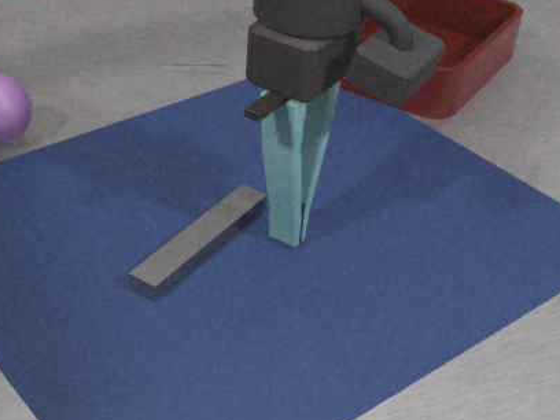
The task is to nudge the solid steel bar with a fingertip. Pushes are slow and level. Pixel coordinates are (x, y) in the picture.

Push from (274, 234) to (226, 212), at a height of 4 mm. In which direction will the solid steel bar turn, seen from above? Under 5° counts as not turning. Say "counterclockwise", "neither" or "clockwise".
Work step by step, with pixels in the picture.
In the picture, it goes mostly left.
The center of mass is at (201, 239).
The push's line passes above the center of mass.
Pushing left, above the center of mass, turns it counterclockwise.
Answer: counterclockwise
